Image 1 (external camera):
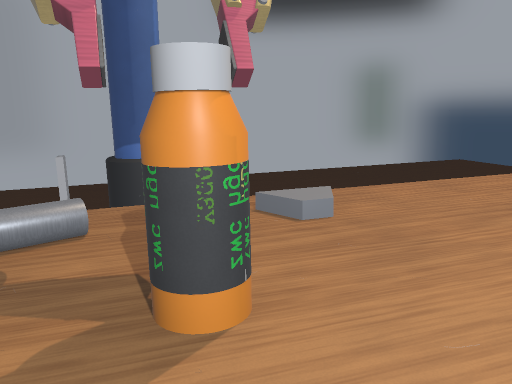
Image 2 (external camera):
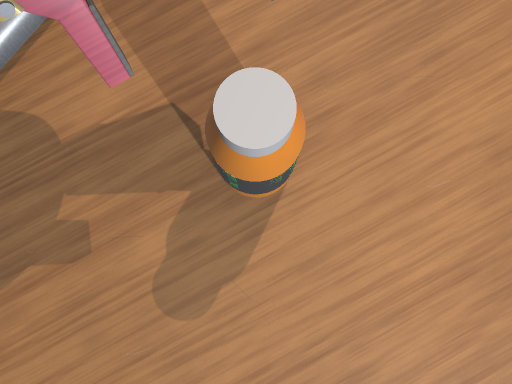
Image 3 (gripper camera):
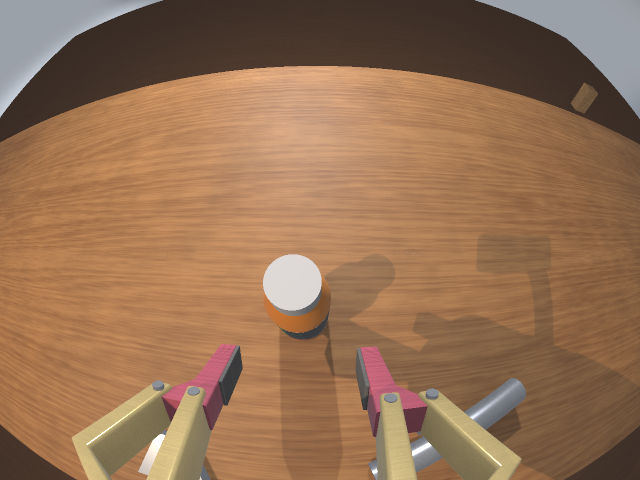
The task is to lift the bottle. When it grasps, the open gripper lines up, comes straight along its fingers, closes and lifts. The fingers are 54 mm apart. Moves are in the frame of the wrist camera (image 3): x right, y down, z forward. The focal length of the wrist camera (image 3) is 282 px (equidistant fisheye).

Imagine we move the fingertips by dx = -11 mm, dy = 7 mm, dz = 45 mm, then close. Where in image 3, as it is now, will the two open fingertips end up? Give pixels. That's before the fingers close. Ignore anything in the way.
[244, 338] and [329, 340]

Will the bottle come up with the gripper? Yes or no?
No

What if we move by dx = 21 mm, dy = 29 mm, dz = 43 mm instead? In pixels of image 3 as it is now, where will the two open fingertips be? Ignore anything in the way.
[293, 372] and [378, 371]

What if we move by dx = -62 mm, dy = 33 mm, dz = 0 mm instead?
[145, 394] and [232, 410]
